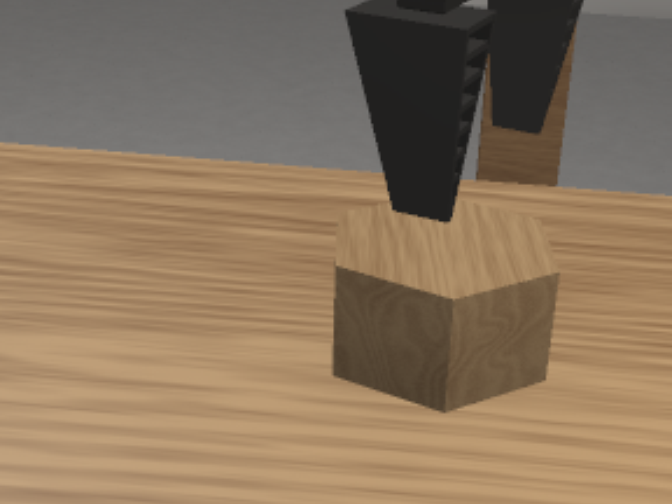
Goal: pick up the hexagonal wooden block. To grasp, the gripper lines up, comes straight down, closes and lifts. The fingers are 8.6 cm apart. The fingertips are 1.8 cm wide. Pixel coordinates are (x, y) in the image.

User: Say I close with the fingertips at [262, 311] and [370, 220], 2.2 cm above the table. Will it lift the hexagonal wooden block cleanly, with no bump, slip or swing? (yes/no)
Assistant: no
